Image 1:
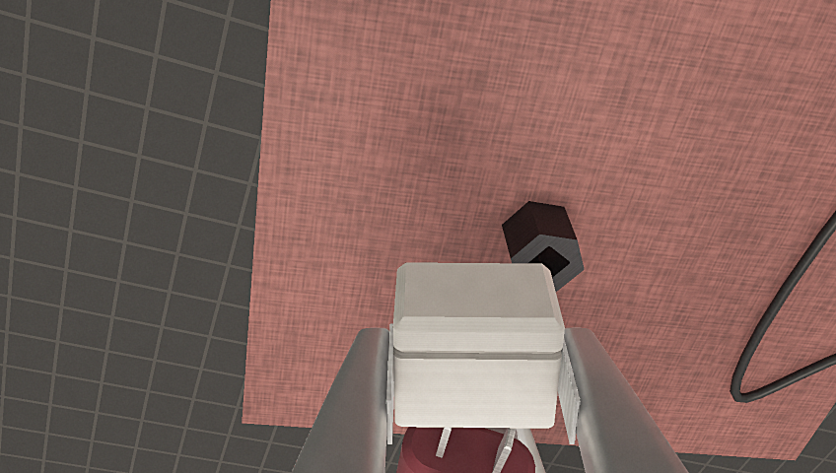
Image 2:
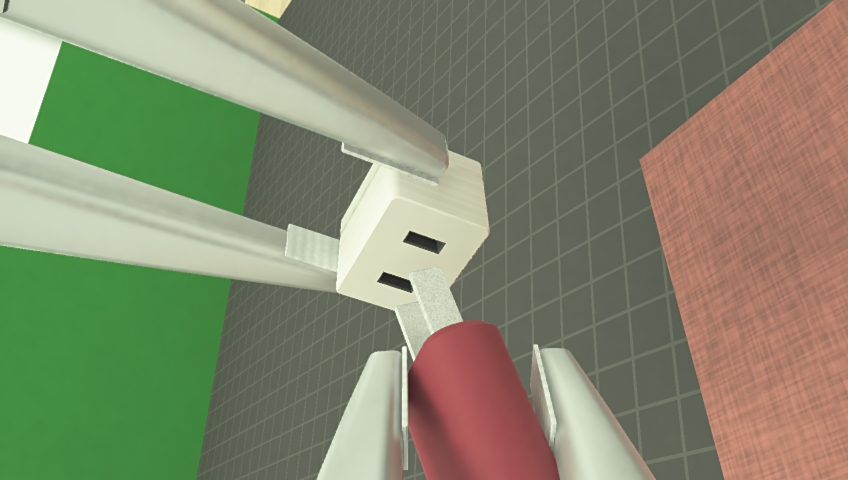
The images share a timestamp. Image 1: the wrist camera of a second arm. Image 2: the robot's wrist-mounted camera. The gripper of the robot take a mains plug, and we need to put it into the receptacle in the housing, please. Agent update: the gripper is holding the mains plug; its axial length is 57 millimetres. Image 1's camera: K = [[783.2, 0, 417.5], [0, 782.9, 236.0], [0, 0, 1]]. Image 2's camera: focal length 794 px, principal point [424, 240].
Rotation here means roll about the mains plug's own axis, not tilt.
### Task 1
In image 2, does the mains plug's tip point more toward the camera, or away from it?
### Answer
away
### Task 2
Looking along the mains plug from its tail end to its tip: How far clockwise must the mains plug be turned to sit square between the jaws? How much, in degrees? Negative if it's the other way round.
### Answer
-14
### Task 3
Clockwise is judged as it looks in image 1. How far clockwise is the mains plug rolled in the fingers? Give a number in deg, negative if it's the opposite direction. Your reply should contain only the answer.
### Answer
-14
